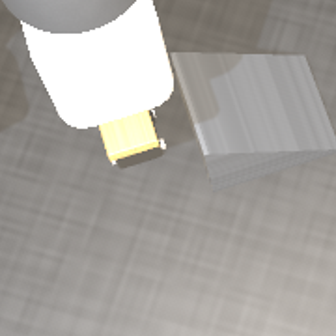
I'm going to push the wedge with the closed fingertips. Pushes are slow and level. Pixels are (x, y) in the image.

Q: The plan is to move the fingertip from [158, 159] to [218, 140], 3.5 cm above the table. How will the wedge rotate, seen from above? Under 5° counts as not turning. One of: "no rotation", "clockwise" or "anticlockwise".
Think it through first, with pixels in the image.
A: In the image, it goes mostly right.
The center of mass is at [239, 116]. Projected to the push's height, it's at [236, 98].
The push's line passes below the center of mass.
Pushing right, below the center of mass, turns it counterclockwise.
Answer: anticlockwise
